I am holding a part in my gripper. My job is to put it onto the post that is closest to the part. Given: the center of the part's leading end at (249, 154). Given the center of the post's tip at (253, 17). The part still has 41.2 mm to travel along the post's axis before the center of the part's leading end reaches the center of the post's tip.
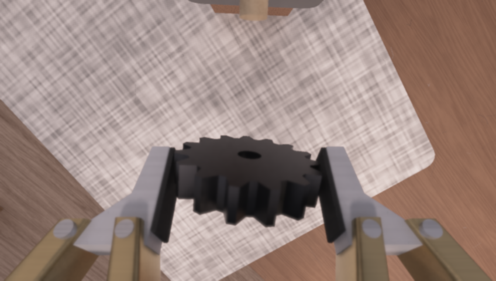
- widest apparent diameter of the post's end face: 28 px
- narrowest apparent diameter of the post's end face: 6 px
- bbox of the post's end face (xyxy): [239, 14, 267, 20]
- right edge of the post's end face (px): (267, 18)
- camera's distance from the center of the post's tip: 7.4 cm
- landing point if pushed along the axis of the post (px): (255, 20)
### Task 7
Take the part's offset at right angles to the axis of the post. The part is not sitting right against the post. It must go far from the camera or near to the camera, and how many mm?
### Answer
Near to the camera, by 3 mm.
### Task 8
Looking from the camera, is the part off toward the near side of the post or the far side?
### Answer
Far side
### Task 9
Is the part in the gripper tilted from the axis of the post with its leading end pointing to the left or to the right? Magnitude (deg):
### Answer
right, 3.6 degrees
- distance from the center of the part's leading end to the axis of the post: 3 mm
